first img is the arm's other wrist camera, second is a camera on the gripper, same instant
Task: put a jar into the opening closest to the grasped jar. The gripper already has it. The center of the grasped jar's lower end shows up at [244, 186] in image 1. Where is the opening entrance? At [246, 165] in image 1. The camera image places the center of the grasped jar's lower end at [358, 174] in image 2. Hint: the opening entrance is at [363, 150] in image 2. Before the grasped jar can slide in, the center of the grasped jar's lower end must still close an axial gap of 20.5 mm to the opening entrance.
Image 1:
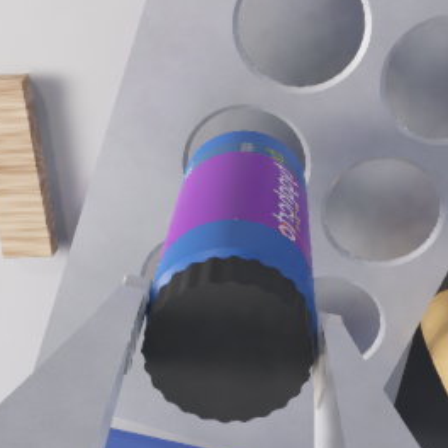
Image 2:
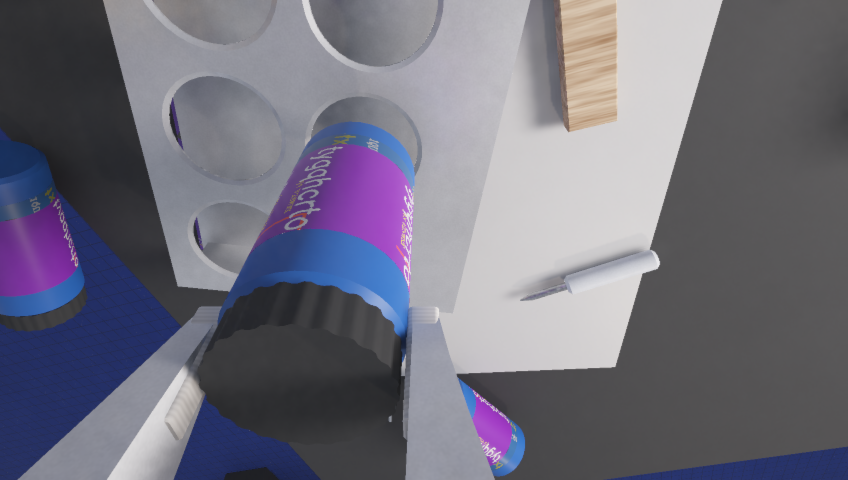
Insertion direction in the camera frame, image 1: [0.00, -0.42, 0.91]
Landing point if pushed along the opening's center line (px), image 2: [364, 151]

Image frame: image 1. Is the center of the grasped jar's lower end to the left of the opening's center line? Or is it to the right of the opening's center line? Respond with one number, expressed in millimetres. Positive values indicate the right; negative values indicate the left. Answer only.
0.1
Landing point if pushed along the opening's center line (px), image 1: [247, 164]

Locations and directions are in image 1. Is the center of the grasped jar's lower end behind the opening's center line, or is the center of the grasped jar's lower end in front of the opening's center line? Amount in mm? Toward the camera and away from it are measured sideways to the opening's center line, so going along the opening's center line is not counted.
In front, 0.6 mm
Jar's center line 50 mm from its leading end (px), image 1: [238, 254]
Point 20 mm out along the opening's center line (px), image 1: [244, 187]
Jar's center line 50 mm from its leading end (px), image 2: [337, 251]
